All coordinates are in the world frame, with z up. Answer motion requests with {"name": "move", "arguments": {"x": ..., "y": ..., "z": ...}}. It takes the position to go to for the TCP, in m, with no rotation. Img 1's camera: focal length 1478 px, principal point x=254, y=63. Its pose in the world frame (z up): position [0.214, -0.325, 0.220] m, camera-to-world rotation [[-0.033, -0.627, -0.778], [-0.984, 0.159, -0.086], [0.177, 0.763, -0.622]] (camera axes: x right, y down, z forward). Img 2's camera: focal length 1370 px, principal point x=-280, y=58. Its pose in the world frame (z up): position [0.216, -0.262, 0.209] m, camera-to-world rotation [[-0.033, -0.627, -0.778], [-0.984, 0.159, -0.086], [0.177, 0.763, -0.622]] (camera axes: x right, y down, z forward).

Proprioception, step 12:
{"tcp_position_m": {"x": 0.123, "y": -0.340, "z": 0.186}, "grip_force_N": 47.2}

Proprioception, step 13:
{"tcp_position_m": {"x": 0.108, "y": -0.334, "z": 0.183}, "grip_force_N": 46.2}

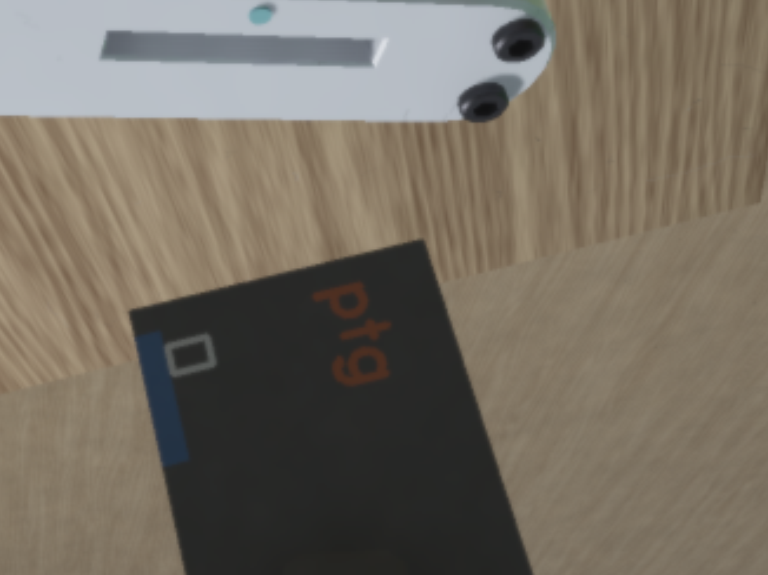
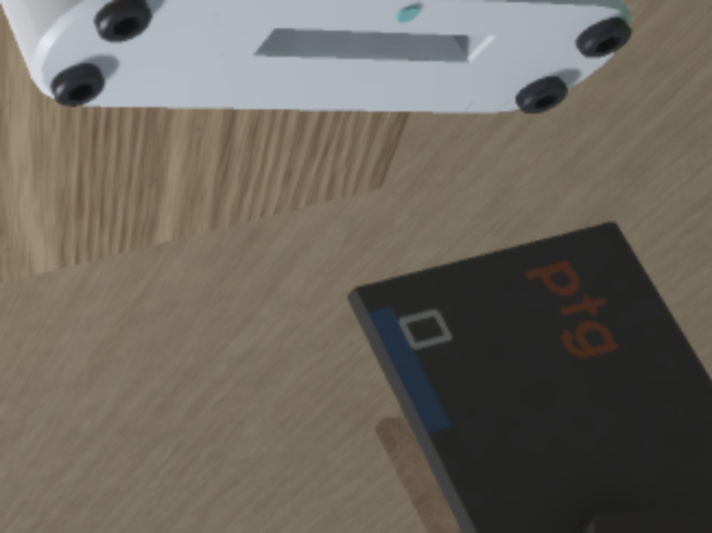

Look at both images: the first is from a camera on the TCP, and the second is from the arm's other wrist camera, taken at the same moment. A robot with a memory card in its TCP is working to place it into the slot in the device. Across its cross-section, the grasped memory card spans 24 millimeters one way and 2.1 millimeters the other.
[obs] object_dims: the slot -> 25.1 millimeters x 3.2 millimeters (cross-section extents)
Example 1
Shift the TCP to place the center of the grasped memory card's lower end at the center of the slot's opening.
{"name": "move", "arguments": {"x": 0.109, "y": -0.336, "z": 0.160}}

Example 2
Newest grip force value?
46.2 N

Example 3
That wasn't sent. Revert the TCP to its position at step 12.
{"name": "move", "arguments": {"x": 0.123, "y": -0.340, "z": 0.186}}
